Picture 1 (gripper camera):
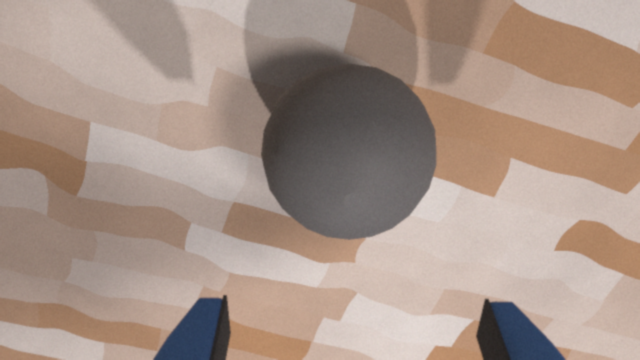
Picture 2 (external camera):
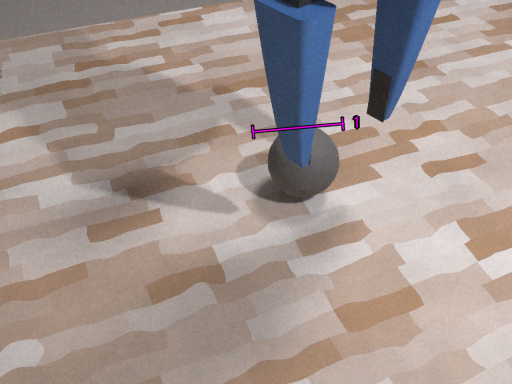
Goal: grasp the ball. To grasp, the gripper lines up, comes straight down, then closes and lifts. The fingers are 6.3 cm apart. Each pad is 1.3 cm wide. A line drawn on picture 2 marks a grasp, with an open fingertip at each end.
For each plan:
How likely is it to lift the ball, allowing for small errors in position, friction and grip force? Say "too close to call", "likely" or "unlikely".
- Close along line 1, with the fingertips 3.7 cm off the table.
unlikely
